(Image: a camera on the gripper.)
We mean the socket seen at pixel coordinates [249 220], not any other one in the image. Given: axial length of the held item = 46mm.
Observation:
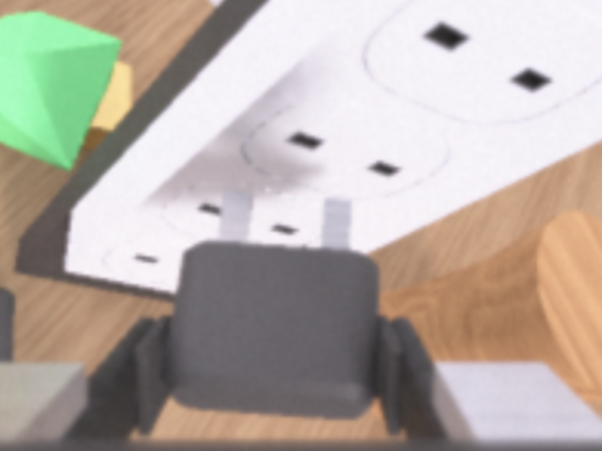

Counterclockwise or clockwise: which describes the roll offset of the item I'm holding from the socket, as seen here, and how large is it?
Counterclockwise, 34°.

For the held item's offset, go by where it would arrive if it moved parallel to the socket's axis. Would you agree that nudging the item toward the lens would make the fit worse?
Yes

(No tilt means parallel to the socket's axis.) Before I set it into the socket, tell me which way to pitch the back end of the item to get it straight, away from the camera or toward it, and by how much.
Away from the camera by 5°

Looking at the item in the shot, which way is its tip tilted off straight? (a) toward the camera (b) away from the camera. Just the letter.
b

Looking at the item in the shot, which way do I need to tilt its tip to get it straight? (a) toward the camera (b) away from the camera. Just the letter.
a

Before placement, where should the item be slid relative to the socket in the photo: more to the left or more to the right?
It should be slid more to the left.

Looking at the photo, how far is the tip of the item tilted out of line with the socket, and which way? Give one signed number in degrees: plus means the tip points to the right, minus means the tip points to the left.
4°

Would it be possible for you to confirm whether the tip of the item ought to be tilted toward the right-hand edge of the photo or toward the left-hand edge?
It ought to be tilted toward the left-hand edge.

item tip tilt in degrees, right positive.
4
